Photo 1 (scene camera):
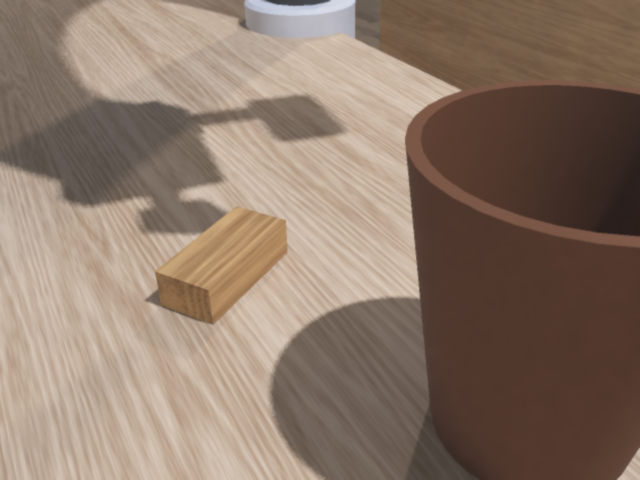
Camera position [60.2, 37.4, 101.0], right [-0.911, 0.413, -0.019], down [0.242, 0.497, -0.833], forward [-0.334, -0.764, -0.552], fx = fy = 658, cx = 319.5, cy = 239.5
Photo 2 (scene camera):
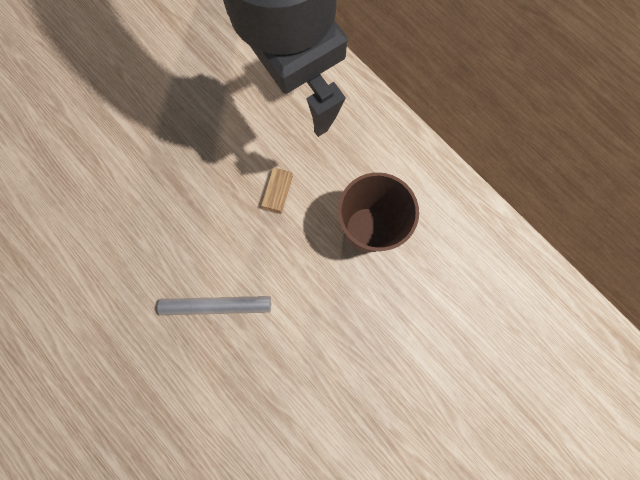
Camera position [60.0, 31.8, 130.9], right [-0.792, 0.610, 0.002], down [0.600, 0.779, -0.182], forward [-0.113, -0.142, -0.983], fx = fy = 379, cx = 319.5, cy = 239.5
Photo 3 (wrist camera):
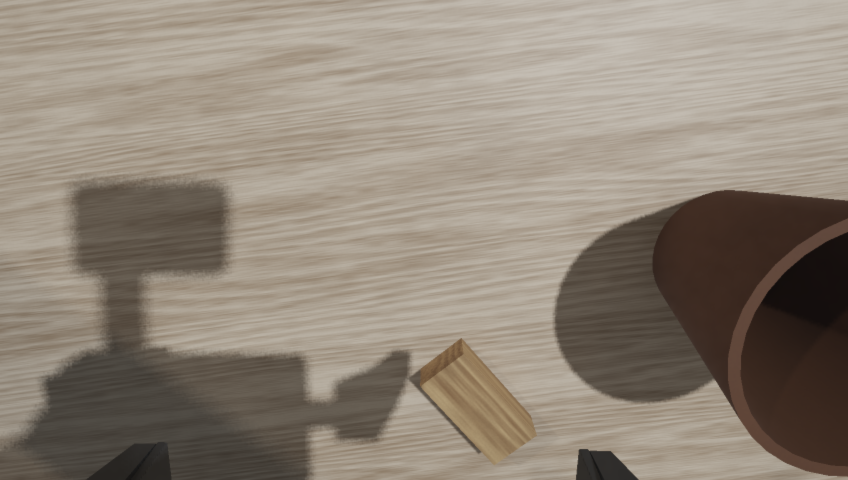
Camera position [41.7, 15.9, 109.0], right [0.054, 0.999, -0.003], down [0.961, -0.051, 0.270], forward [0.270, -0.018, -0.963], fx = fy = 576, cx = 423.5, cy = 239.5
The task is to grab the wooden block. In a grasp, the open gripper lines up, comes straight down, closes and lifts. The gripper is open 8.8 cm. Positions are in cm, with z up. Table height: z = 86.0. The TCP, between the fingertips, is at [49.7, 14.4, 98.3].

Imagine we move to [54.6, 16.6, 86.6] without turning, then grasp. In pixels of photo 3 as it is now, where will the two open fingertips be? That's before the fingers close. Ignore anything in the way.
[355, 383] and [558, 386]

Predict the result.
It's held firmly, and lifts cleanly.
